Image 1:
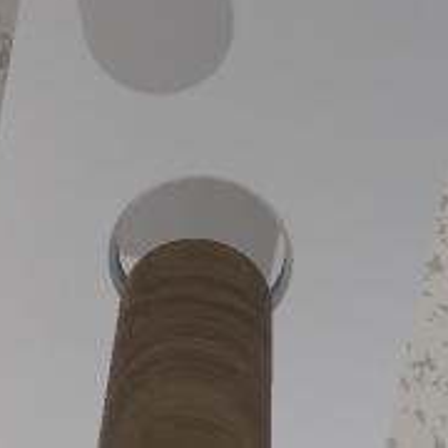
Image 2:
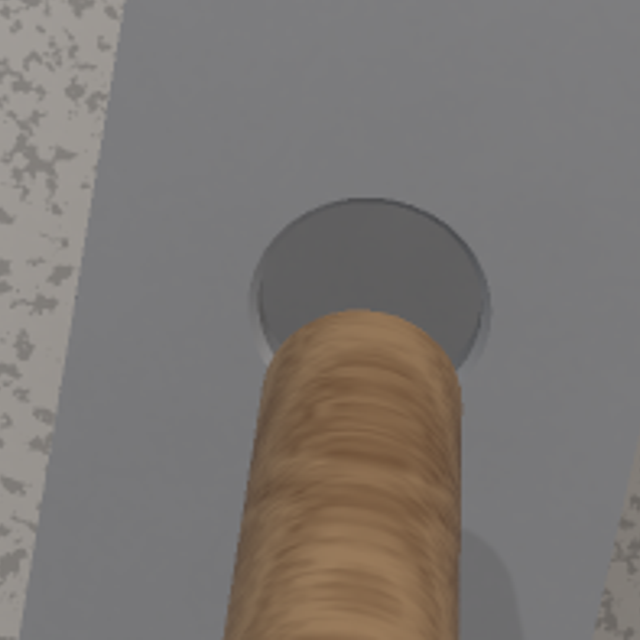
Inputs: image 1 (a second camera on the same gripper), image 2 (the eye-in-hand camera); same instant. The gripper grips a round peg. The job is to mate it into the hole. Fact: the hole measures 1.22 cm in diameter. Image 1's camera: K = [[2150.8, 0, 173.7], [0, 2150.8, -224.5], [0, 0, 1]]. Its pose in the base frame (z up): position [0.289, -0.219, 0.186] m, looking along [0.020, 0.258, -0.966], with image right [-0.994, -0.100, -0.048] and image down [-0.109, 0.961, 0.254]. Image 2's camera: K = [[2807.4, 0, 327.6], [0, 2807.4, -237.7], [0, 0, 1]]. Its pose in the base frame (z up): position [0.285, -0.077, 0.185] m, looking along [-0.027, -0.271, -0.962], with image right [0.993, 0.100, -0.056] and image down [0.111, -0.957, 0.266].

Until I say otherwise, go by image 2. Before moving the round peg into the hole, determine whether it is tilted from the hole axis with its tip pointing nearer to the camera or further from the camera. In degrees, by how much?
0°
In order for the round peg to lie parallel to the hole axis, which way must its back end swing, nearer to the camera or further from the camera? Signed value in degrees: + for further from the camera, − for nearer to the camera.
0
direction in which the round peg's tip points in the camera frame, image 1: [0.05, -0.26, 0.96]
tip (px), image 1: (196, 307)
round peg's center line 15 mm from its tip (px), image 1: (186, 430)
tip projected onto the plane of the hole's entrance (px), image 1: (201, 248)
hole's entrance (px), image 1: (200, 259)
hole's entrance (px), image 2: (369, 310)
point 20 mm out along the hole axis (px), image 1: (188, 409)
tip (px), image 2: (361, 402)
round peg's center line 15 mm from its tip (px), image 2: (348, 557)
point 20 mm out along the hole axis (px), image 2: (352, 501)
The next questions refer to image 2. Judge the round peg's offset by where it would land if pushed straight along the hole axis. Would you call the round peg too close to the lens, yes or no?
No
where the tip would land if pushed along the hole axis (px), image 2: (368, 324)
